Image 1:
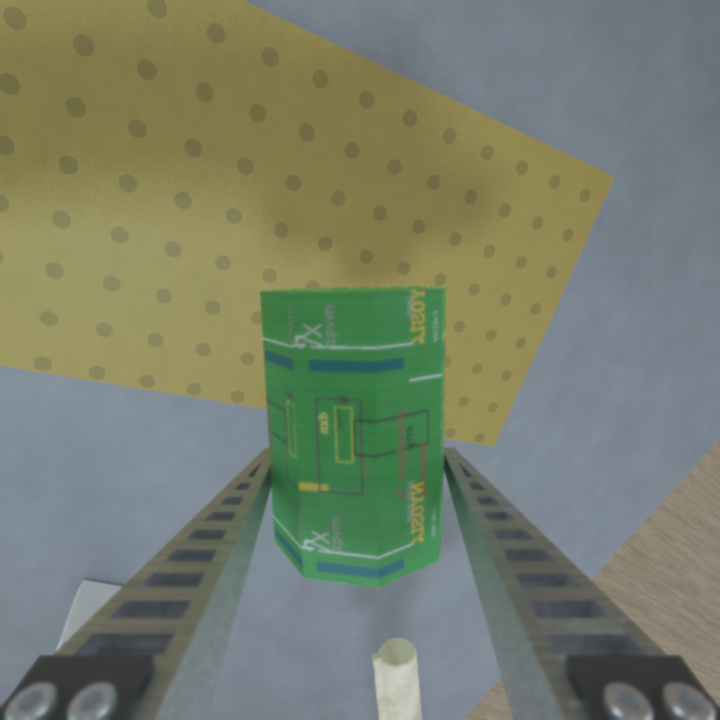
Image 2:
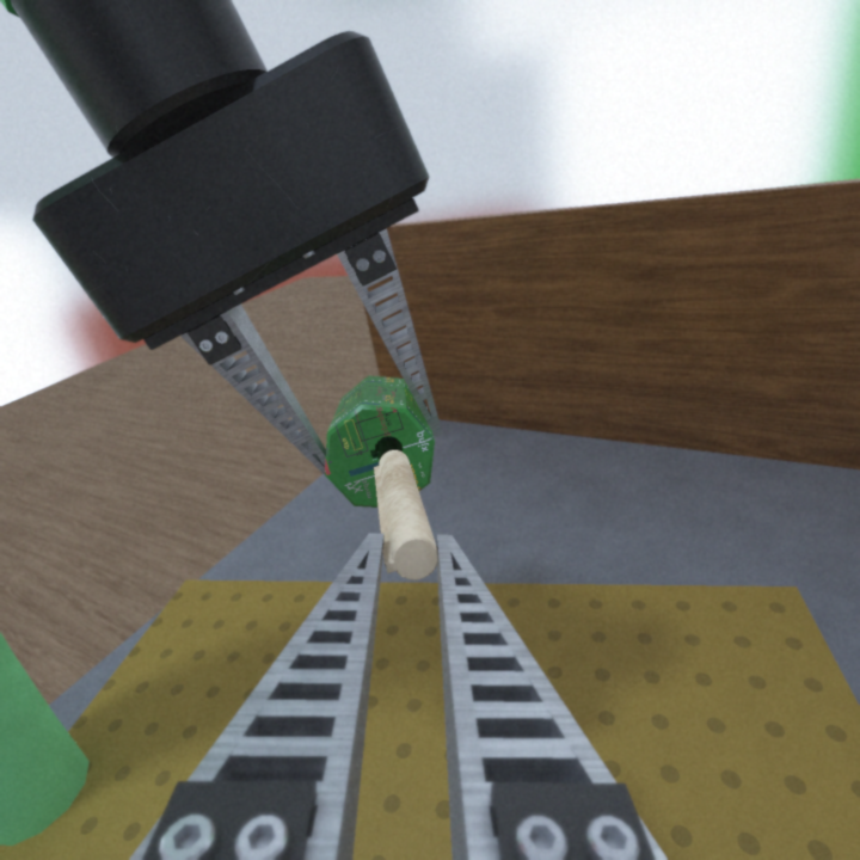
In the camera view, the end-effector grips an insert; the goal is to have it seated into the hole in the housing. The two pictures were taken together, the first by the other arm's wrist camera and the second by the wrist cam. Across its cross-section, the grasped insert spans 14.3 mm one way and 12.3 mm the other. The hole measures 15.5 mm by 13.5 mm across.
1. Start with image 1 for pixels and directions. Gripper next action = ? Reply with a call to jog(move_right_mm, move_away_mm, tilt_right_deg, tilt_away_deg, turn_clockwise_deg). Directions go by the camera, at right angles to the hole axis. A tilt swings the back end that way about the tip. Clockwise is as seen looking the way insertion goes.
jog(-5.0, 3.9, -4, 0, 0)
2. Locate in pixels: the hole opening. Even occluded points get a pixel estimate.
[380, 539]
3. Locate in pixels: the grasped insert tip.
[397, 651]
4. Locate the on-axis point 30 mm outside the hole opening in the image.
[381, 621]
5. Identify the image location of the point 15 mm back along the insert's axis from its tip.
[400, 690]
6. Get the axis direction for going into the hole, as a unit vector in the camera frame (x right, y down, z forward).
[-0.02, -0.98, -0.18]
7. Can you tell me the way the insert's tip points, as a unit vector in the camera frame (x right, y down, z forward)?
[-0.09, -0.98, -0.17]
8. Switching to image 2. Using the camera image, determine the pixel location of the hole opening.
[388, 450]
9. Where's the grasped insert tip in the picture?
[394, 464]
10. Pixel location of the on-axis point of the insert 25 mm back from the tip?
[398, 484]
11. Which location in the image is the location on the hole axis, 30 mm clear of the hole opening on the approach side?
[388, 471]
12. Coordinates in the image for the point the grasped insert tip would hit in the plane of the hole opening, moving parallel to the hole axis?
[394, 438]
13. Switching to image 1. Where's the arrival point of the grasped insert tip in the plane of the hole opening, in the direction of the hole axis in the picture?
[396, 546]
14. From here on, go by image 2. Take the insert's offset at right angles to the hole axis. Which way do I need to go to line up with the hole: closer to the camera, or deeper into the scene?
Deeper into the scene.
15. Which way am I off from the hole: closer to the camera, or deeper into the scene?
Closer to the camera.
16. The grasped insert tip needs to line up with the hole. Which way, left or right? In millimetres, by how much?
2 mm left
